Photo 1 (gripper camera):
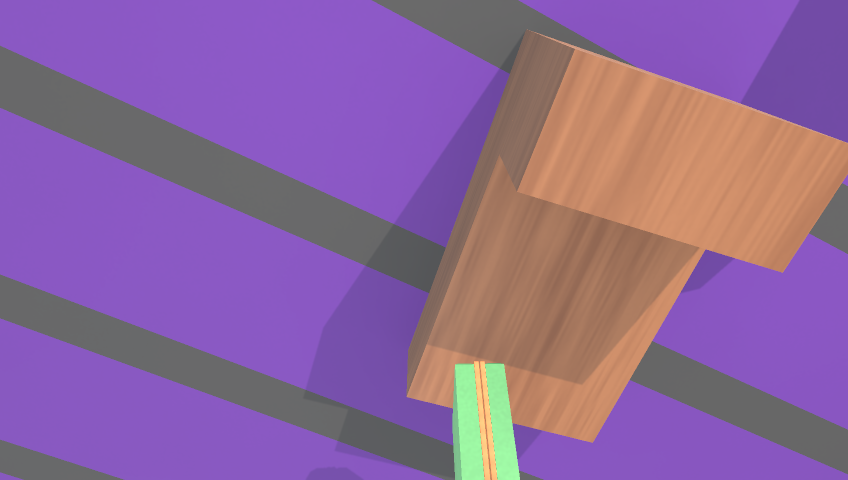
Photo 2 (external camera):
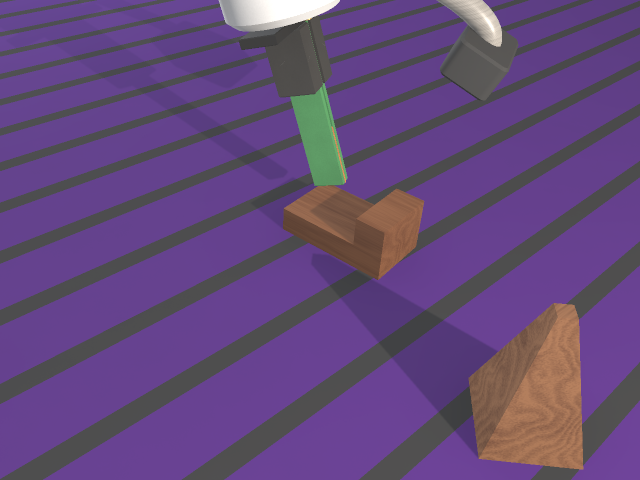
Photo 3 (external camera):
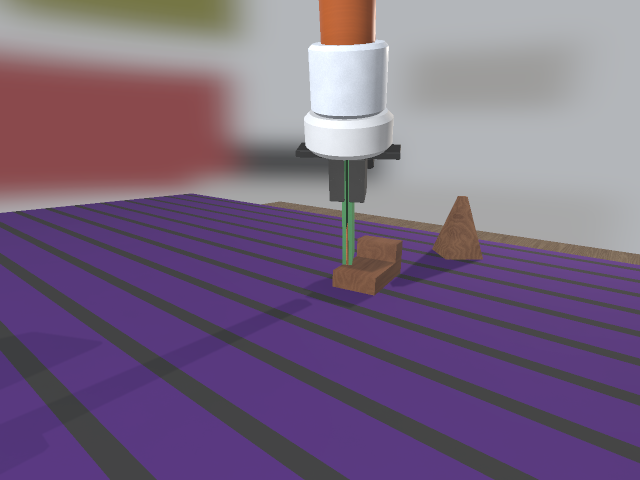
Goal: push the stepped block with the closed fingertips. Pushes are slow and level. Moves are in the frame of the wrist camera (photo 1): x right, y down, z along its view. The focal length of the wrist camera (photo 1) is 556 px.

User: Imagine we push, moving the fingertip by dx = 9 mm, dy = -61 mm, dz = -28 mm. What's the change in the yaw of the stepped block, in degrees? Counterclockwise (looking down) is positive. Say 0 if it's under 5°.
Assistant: -29
